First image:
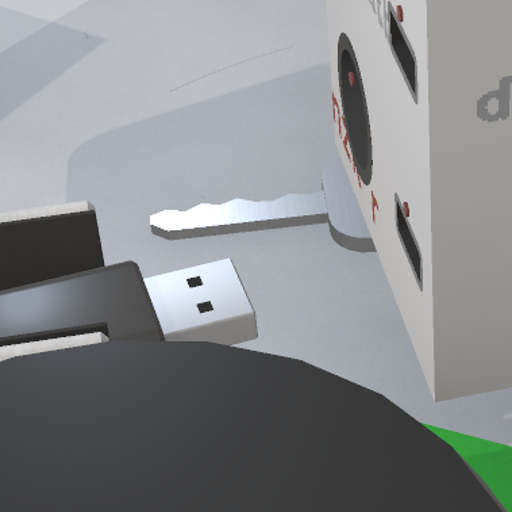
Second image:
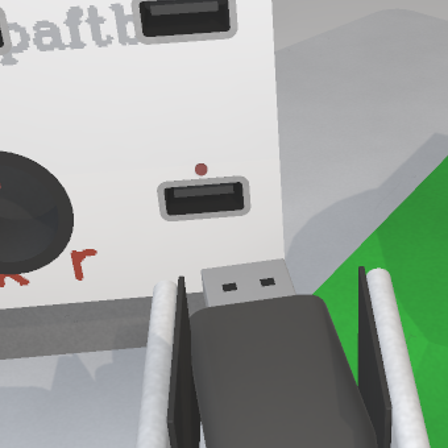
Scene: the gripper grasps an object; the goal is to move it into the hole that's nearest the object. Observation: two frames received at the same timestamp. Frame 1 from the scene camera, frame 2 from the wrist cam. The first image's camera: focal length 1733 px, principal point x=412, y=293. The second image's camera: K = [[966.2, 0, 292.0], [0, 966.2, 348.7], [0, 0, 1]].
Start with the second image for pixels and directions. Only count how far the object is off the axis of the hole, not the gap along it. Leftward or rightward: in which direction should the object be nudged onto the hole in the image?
Leftward

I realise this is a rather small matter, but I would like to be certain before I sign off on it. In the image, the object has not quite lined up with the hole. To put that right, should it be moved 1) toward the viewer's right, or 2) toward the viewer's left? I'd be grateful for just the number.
2

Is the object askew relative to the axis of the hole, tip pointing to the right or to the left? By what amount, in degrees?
Left, 5°

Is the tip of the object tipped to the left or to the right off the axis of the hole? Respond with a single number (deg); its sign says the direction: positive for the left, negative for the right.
5

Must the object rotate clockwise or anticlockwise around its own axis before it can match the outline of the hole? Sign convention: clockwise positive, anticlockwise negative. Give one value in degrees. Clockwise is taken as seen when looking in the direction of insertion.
0
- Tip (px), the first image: x=244, y=297
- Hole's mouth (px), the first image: x=408, y=241
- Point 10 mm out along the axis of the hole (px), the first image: x=335, y=254
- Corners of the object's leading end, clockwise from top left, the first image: x=230, y=256, x=255, y=312, x=258, y=339, x=234, y=282
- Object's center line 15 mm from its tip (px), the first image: x=130, y=325
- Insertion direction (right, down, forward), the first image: [0.97, -0.18, 0.17]
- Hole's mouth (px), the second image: x=204, y=198
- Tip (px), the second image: x=243, y=275
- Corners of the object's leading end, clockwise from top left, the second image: x=200, y=268, x=284, y=257, x=285, y=283, x=203, y=294
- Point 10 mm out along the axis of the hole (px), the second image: x=205, y=230
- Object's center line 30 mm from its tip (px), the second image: x=281, y=411
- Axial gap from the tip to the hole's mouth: 23.1 mm
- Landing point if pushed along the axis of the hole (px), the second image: x=235, y=197
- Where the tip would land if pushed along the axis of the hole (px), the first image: x=418, y=266

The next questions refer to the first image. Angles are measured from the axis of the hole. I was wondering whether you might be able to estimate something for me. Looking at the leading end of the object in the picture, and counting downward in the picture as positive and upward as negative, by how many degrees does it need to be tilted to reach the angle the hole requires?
+4°

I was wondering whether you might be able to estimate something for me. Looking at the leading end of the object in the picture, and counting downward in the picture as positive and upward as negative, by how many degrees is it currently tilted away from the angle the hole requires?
-4°
